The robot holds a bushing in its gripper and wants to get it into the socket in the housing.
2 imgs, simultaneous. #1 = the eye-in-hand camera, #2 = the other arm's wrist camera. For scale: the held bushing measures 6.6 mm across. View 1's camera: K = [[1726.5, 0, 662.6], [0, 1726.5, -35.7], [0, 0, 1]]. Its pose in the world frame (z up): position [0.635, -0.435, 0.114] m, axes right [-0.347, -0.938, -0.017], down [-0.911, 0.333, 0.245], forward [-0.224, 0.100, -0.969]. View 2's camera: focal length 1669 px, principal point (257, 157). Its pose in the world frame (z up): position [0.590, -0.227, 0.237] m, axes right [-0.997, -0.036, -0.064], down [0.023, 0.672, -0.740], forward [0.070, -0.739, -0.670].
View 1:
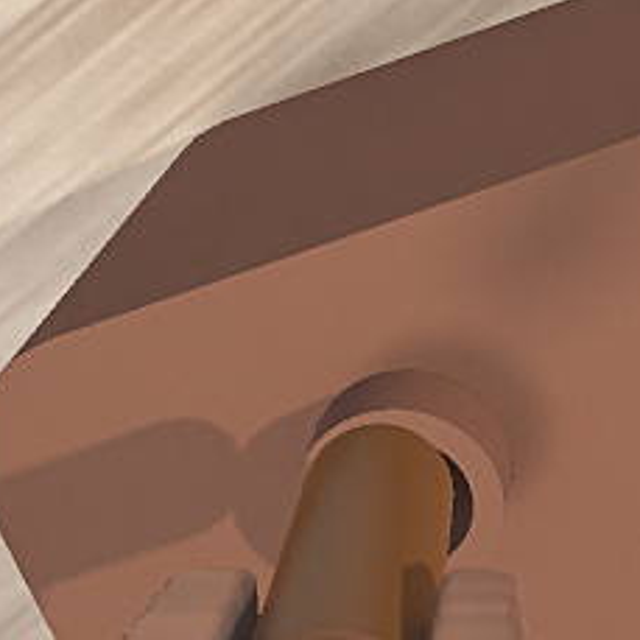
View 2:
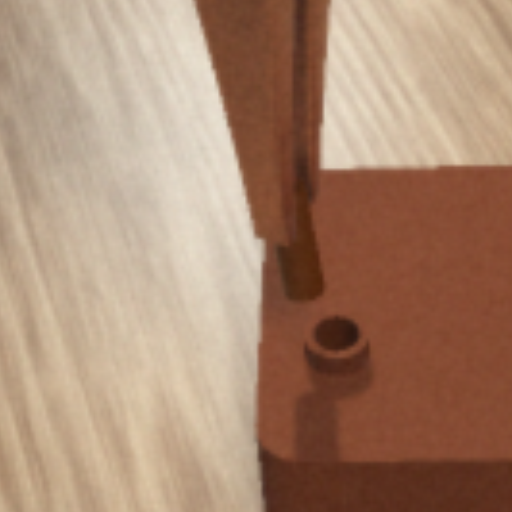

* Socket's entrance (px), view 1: (399, 505)
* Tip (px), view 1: (378, 496)
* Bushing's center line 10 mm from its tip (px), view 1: (356, 598)
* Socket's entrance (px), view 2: (336, 333)
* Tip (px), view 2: (304, 289)
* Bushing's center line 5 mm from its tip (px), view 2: (299, 264)
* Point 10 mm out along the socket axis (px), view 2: (334, 290)
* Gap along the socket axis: 8 mm
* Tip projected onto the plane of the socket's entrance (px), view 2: (306, 323)
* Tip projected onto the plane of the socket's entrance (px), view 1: (407, 407)

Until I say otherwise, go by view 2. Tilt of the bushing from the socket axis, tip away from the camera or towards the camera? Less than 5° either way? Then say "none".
Towards

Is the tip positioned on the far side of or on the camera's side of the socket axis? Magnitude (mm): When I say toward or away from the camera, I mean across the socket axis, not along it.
Far side, 3 mm

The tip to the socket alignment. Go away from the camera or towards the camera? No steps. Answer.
Towards

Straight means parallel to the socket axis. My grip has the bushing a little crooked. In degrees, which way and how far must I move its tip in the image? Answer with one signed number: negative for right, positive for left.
6°

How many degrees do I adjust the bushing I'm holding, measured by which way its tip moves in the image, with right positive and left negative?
-6°
